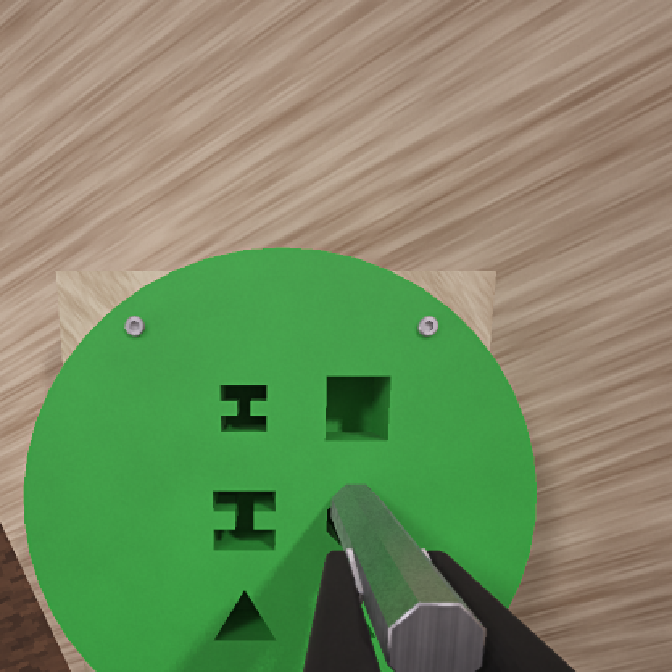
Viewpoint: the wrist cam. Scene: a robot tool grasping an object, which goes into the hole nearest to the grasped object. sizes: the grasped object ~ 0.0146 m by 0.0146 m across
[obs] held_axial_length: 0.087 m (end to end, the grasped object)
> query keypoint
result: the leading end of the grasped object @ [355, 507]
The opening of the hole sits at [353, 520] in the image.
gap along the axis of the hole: 0 mm
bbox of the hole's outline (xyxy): [326, 494, 380, 546]

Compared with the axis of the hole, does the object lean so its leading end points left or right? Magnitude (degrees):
right, 2 degrees

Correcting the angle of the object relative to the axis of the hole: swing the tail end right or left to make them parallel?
right
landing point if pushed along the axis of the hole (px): [354, 506]
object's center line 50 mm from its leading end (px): [387, 563]

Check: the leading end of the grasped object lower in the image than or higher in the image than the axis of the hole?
higher

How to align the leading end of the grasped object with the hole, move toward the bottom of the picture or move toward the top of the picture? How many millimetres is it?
down, 4 mm
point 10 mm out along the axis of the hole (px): [359, 529]
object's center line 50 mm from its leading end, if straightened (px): [394, 561]
